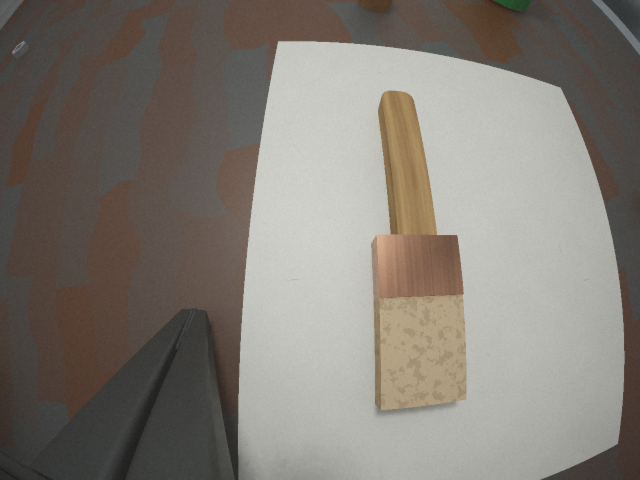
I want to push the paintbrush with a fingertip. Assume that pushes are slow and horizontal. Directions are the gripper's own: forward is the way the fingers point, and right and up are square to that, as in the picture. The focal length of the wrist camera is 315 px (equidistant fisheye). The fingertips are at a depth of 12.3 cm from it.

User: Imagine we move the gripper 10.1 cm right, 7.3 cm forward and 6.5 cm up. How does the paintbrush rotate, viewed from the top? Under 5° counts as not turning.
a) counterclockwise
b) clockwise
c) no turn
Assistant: b

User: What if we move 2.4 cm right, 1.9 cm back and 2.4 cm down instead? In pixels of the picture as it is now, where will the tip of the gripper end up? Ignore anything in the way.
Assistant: [252, 389]

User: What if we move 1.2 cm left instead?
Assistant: [171, 314]
